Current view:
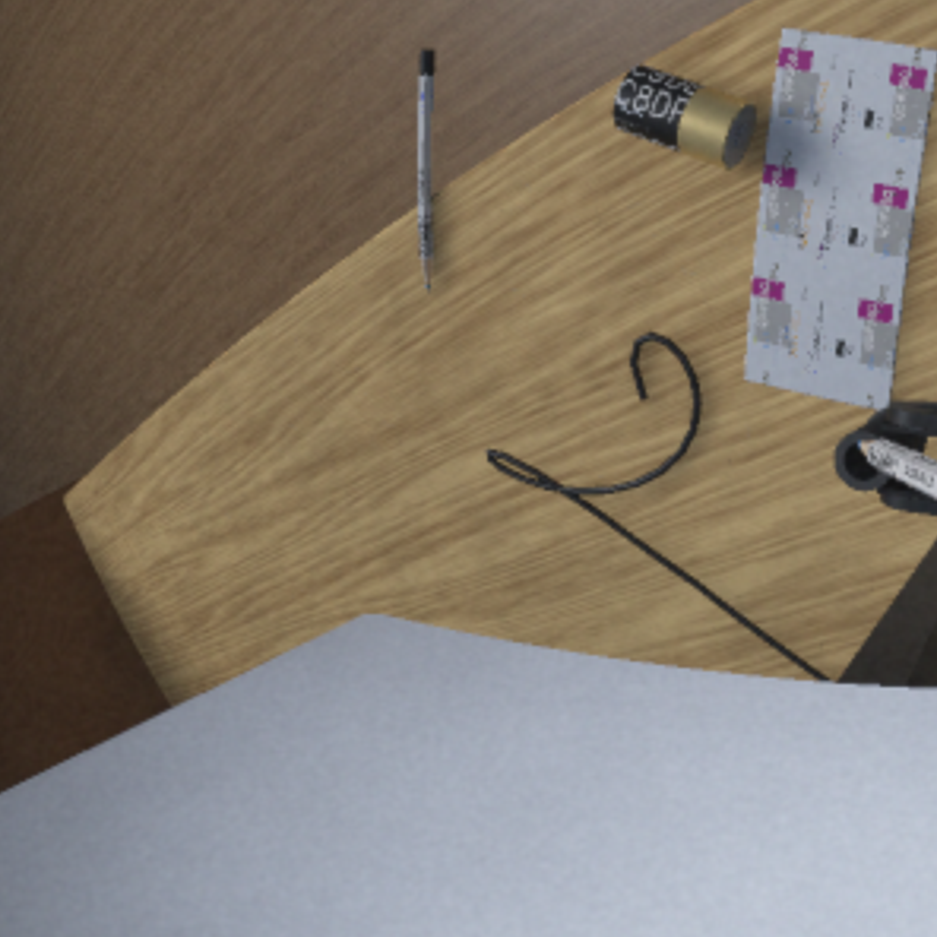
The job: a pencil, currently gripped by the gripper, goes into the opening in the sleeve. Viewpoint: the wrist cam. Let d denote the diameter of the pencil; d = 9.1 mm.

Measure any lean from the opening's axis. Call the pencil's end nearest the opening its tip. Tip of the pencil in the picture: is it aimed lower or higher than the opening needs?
lower

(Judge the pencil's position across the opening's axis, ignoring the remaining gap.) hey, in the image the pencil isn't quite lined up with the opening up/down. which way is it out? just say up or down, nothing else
up

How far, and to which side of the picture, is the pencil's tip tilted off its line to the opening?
34.2° to the left
